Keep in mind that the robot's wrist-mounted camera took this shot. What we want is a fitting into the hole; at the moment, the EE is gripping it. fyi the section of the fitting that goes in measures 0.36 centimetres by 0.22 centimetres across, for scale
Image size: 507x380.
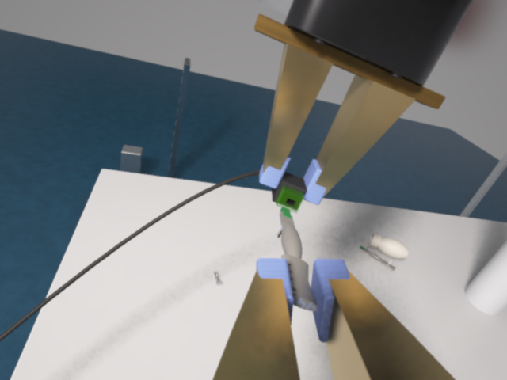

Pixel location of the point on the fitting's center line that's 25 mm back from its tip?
(290,240)
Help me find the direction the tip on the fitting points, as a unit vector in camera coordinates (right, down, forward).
[-0.01, -0.41, 0.91]
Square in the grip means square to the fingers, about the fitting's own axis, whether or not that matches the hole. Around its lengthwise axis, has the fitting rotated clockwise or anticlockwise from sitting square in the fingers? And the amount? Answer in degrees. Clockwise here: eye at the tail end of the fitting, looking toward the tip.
Unclear from this view: somewhere between 52° clockwise and 18° clockwise. A closer look or another angle would help.
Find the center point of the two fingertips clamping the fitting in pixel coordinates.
(298,279)
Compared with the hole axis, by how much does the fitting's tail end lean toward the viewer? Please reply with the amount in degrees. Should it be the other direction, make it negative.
-1
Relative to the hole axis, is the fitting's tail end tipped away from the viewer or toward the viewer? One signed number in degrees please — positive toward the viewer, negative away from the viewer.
-1
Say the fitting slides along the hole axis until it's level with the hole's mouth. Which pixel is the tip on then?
(283,203)
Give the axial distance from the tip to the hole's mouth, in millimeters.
6.7 mm
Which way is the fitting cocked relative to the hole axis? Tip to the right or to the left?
left
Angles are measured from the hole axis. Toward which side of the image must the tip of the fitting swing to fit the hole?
Right
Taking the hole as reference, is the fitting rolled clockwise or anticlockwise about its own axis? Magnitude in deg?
Unclear from this view: probably between 30° clockwise and 3° anticlockwise. I'd look again from closer, or from another side.
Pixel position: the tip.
(284,209)
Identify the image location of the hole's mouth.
(290,202)
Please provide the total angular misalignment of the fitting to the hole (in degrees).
2°
